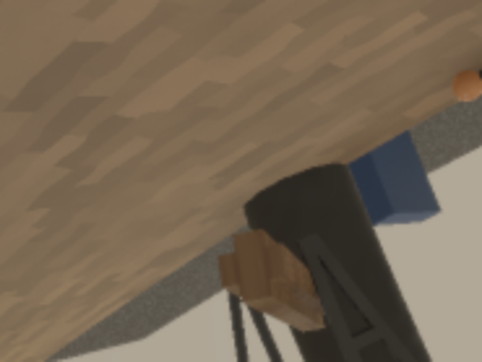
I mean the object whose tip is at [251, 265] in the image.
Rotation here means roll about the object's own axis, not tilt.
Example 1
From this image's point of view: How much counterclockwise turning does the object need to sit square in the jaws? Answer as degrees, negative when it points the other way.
+15

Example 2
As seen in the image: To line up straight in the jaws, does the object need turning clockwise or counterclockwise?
counterclockwise
